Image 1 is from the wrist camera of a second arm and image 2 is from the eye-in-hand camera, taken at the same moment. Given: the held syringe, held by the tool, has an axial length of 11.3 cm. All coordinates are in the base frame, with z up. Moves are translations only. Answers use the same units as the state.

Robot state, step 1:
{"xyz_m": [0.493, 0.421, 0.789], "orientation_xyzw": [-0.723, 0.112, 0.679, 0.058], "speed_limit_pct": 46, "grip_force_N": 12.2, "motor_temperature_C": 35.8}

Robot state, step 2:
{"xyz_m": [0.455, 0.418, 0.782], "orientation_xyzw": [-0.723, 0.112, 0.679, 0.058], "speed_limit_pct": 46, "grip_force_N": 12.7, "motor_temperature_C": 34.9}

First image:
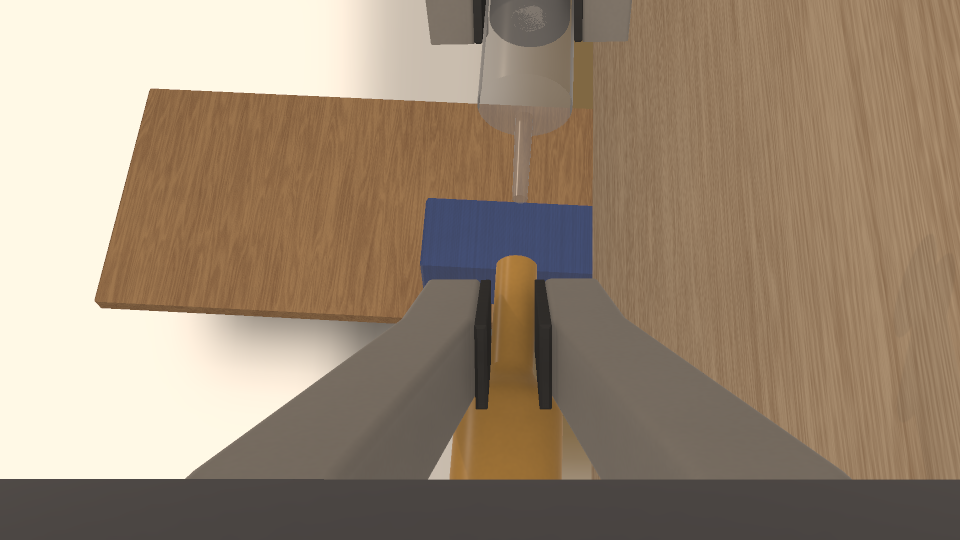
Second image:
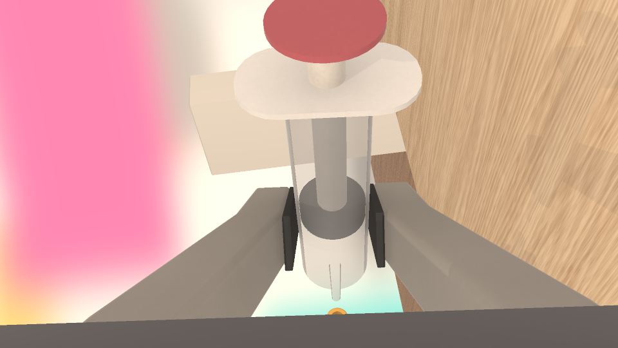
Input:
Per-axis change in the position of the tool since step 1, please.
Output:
[-0.038, -0.003, -0.007]
